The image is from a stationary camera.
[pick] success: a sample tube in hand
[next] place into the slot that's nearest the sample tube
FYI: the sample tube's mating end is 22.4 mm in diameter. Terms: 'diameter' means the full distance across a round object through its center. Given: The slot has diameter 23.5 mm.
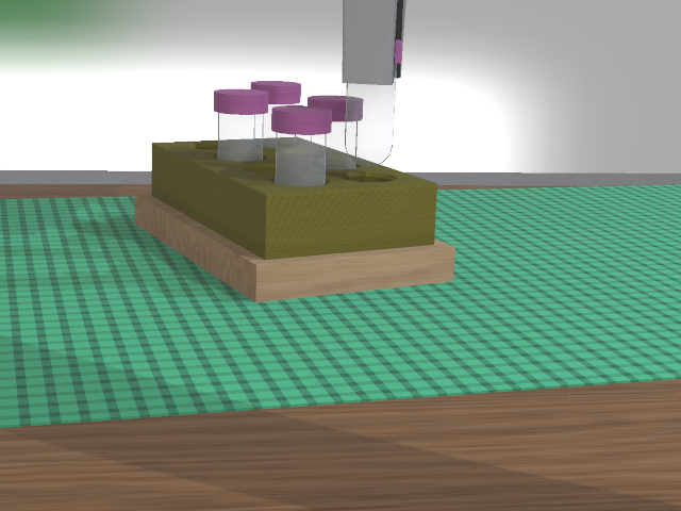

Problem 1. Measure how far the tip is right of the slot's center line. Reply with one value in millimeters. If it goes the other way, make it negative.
0.1
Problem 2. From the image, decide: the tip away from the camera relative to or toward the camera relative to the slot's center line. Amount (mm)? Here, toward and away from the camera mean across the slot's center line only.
Hard to tell from this view: probably between 8.0 mm toward and 4.0 mm away. A closer look or another angle would help.
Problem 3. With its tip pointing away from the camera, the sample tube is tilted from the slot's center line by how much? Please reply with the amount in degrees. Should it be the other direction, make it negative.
0
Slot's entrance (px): [367, 176]
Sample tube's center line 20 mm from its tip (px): [369, 123]
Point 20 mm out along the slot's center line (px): [368, 133]
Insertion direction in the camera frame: [-0.03, 0.97, 0.24]
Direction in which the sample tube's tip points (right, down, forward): [-0.03, 0.97, 0.23]
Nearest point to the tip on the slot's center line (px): [367, 166]
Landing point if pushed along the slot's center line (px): [367, 176]
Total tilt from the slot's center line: 0°
